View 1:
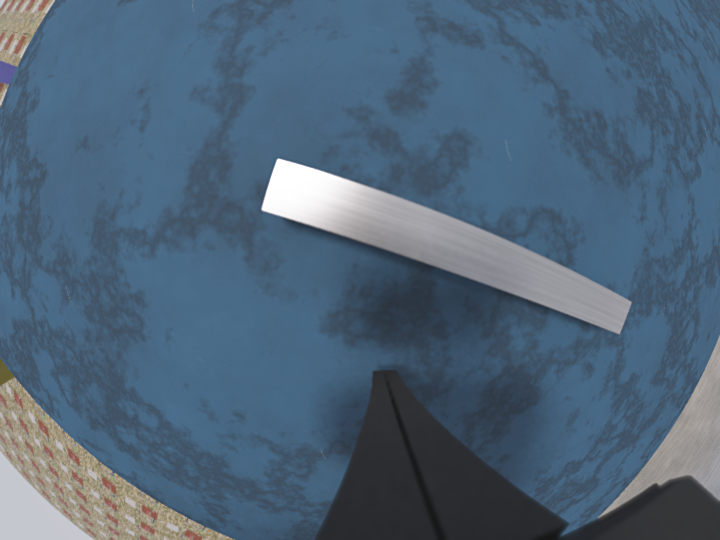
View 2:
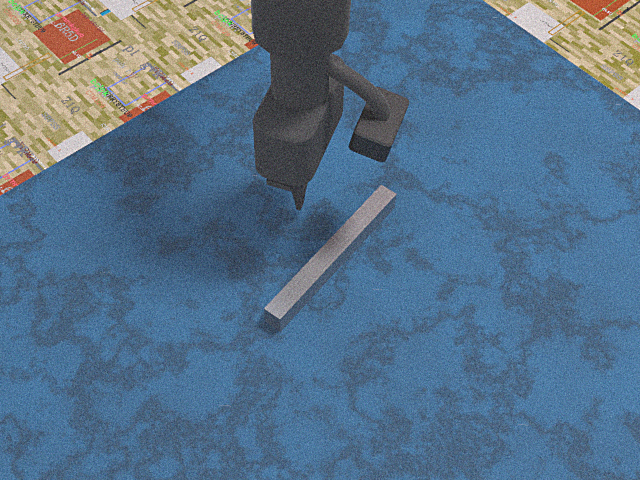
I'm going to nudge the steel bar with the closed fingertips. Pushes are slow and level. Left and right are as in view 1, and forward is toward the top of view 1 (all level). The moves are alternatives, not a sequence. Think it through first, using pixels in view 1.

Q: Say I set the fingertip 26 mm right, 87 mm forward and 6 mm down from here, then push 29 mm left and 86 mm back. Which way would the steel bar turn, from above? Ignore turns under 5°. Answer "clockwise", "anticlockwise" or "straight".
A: Center of mass: [490, 260]
Path: [452, 154] to [377, 366]
Looking along the push, its line passes 27 mm right of the center of mass.
Pushing on the right turns it counterclockwise.
Answer: anticlockwise

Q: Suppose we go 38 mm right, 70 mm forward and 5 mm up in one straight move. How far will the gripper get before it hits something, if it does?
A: Path of the gripper's tip: [383, 373] to [491, 195]
Height above the table: 10 mm to 15 mm
After 45 mm, a finger hits the steel bar at [467, 276].
Answer: About 45 mm

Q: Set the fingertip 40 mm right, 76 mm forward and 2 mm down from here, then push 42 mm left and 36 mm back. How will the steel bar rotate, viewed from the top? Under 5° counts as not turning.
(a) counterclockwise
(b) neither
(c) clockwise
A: Center of mass: [490, 260]
Path: [487, 182] to [382, 274]
Looking along the push, its line passes 23 mm right of the center of mass.
Pushing on the right turns it counterclockwise.
Answer: a

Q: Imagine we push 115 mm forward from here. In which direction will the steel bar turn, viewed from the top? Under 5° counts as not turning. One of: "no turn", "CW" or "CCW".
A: Center of mass: [490, 260]
Path: [383, 373] to [386, 77]
Looking along the push, its line passes 41 mm left of the center of mass.
Pushing on the left turns it clockwise.
Answer: CW

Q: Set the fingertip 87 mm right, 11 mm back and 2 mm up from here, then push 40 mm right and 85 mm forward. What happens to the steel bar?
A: Center of mass: [490, 260]
Path: [557, 375] to [630, 205]
Looking along the push, its line passes 65 mm right of the center of mass.
Pushing on the right turns it counterclockwise.
Answer: It slides, and turns counterclockwise by about 35° (seen from above).

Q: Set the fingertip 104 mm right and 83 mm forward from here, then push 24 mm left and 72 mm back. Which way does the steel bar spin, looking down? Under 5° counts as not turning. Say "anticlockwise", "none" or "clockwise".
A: Center of mass: [490, 260]
Path: [601, 183] to [555, 334]
Looking along the push, its line passes 49 mm left of the center of mass.
Pushing on the left turns it clockwise.
Answer: clockwise
